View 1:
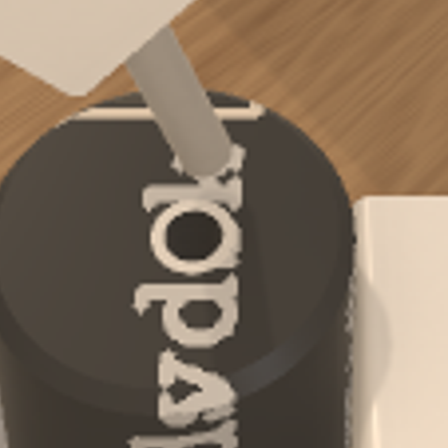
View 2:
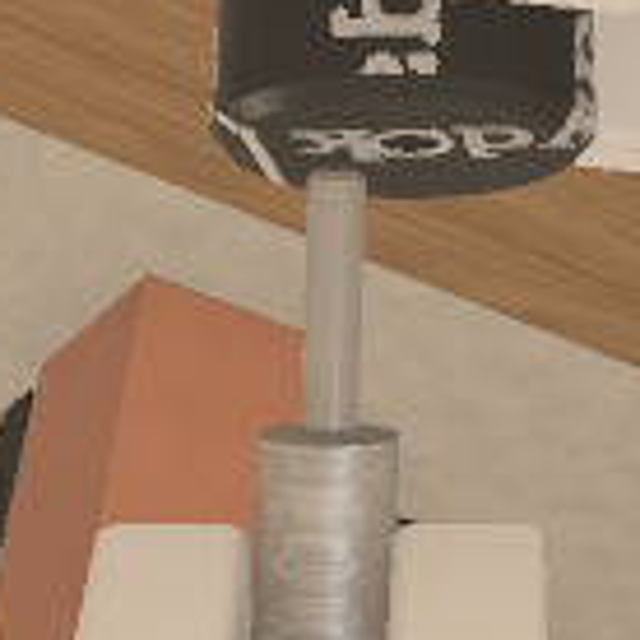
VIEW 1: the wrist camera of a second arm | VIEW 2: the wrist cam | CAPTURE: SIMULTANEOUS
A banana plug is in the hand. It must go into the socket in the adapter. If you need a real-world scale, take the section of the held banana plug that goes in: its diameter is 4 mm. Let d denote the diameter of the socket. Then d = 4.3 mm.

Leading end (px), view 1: (210, 161)
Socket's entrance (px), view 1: (193, 236)
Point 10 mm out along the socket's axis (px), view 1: (188, 146)
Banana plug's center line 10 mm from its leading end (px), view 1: (160, 69)
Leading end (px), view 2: (337, 170)
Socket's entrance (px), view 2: (409, 143)
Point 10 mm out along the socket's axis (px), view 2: (407, 284)
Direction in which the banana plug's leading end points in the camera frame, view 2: [0.02, -0.99, 0.10]
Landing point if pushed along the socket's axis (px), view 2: (338, 140)
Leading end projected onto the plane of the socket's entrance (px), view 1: (211, 179)
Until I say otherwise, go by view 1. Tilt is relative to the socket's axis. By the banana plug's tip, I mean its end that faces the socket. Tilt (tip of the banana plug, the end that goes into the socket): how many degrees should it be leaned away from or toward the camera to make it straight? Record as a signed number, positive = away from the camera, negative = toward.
5°
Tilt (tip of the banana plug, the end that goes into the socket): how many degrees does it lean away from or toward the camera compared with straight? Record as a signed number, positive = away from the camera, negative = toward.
-5°
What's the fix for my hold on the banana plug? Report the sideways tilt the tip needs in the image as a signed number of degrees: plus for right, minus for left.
-19°
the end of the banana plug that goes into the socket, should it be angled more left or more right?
left
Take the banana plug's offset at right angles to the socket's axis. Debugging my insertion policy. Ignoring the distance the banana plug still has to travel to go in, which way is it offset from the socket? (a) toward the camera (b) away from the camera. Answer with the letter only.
b
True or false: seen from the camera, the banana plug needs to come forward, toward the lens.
True
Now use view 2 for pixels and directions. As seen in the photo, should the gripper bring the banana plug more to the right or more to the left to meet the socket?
It should bring it more to the right.
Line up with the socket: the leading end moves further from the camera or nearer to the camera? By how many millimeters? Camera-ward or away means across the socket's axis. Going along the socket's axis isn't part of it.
0 mm
